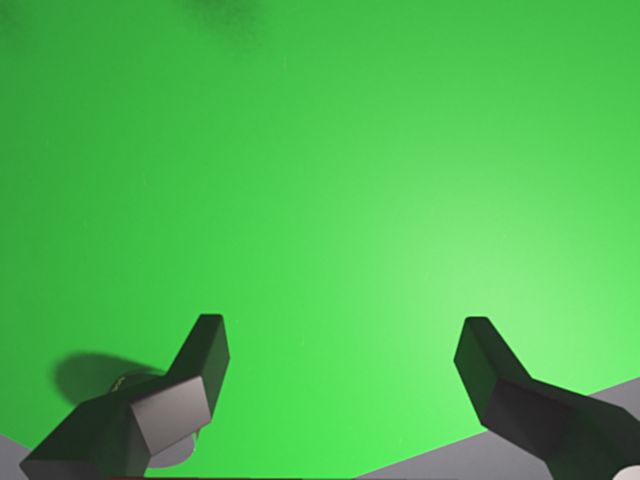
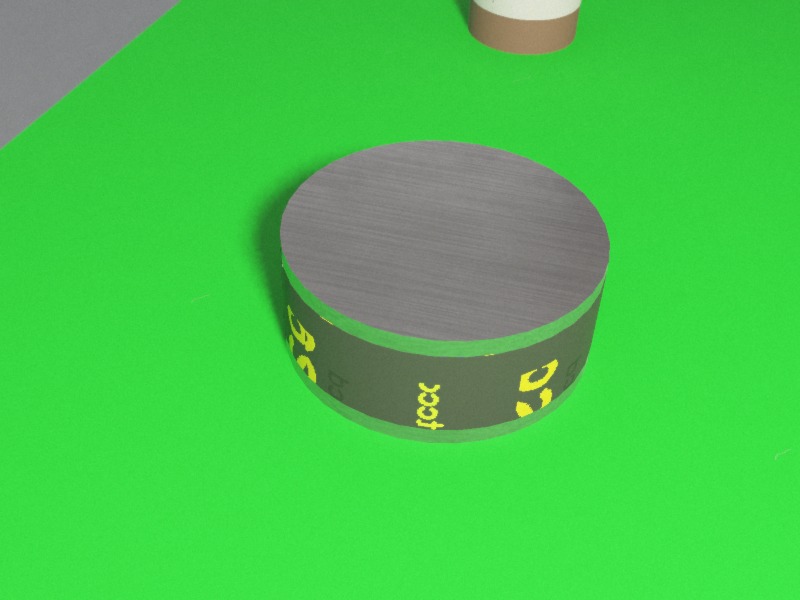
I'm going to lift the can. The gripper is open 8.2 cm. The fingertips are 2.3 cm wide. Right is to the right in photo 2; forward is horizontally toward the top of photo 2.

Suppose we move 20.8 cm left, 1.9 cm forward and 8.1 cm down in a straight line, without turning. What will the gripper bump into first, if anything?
The can
